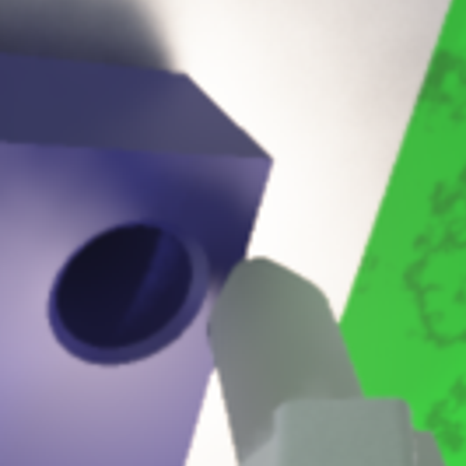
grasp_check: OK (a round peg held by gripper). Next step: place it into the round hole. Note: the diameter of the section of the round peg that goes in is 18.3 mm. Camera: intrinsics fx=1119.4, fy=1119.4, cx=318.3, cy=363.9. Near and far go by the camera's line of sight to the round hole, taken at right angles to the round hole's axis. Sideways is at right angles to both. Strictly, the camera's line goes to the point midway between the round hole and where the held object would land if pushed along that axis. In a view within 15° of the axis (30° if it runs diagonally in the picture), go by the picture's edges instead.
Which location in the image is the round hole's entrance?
[131, 295]

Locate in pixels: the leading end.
[256, 278]

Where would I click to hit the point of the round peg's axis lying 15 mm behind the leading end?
[275, 341]

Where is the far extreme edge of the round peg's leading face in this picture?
[269, 297]

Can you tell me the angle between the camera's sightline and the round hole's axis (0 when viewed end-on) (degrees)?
40°

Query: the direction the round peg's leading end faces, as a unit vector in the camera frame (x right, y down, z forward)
[-0.21, -0.64, 0.73]

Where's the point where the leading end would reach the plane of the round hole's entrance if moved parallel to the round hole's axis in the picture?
[250, 271]

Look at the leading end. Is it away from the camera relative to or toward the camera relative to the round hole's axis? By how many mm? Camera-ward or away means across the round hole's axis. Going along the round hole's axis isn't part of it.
Away, 10.5 mm

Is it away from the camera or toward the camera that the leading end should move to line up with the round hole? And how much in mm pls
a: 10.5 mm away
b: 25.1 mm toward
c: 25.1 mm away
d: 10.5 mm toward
d

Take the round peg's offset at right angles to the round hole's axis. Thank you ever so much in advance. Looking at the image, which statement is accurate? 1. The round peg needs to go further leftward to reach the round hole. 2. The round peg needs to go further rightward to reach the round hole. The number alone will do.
1

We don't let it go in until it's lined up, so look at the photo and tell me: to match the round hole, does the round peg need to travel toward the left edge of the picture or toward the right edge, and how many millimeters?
Toward the left edge, 16.1 mm

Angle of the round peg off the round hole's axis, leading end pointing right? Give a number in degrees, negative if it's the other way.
15
